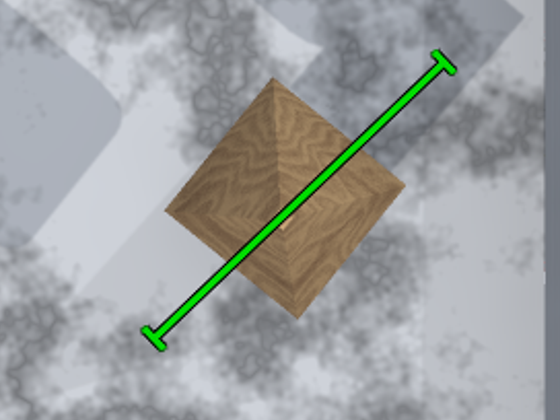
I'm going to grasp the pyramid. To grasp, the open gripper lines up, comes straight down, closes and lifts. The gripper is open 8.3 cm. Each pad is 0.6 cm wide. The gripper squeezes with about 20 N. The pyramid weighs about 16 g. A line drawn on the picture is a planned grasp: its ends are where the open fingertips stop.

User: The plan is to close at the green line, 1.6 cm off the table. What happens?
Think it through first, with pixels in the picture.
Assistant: Open fingertips: (153, 338) and (444, 62)
Way in: clear.
The fingers overlap it by 3.5 cm from their tips.
Width at the pads: 2.6 cm
Once gripped, the pads press on it about 20° from head-on.
Weight: about 16 g
Center of mass: (284, 202), 0.2 cm horizontally from the middle of where it's gripped
The pads can hold that.
Answer: It's held firmly, and lifts cleanly.
